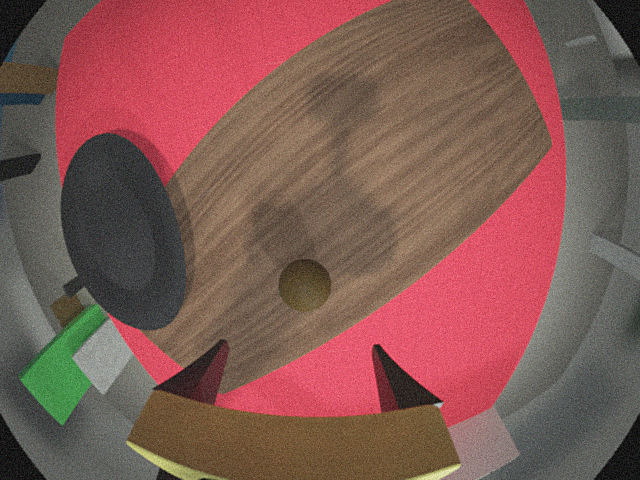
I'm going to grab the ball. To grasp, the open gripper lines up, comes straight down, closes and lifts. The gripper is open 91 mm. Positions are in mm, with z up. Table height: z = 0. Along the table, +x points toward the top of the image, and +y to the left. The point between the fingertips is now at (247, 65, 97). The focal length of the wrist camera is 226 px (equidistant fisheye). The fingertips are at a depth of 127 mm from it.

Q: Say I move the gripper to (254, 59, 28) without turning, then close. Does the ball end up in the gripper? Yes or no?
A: Yes

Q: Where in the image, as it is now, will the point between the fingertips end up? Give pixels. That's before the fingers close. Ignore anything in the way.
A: (311, 285)

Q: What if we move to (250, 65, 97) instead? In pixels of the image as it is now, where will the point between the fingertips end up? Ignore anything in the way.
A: (298, 346)

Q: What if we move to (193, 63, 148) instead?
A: (302, 454)
